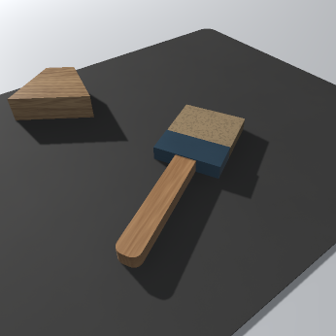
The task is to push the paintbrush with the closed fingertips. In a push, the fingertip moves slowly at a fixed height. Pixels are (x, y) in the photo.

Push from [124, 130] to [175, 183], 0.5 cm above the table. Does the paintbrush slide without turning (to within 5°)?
No
